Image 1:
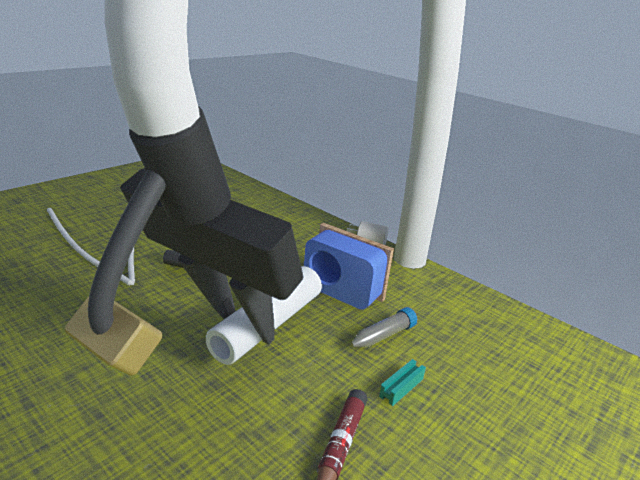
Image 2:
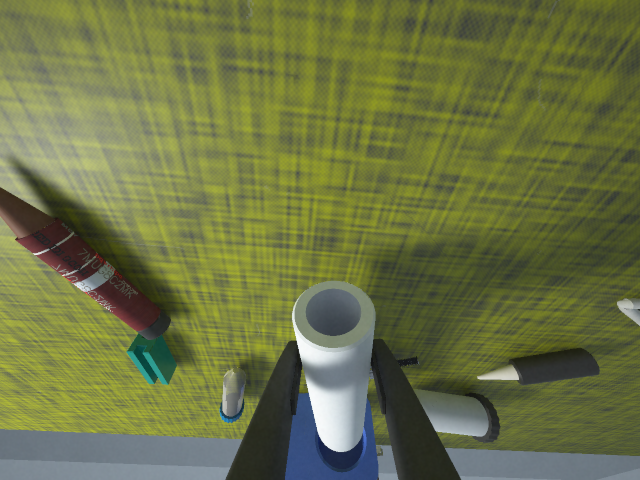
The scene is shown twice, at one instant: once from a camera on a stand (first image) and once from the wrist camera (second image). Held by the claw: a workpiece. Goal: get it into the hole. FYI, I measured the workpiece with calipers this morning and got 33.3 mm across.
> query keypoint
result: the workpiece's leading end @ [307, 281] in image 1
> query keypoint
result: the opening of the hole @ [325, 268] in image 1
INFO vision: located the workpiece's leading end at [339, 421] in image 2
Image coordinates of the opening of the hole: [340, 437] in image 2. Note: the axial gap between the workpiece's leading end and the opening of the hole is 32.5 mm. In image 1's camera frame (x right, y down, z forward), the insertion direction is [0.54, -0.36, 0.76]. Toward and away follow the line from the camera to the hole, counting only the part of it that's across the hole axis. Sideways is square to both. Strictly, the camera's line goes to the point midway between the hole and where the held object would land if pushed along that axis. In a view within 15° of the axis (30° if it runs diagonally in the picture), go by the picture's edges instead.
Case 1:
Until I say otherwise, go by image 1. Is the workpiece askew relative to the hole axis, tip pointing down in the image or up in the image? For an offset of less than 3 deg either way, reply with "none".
none
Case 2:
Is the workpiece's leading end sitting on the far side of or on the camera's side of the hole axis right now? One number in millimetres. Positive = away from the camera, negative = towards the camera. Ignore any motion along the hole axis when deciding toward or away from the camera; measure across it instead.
+0.8
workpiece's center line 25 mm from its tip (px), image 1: [293, 292]
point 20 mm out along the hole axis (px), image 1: [314, 275]
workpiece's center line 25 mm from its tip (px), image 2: [339, 408]
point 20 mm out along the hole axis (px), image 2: [340, 428]
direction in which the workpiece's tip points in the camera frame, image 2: [0.07, 0.80, 0.60]
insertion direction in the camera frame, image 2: [0.06, 0.80, 0.60]
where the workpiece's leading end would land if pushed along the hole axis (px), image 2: [340, 435]
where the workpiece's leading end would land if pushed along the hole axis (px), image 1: [324, 268]
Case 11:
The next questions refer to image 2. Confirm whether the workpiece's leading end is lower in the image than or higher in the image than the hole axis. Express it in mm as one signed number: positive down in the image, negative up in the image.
-1.0
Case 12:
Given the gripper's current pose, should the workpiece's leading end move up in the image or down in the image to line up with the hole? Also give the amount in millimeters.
1.0 mm down
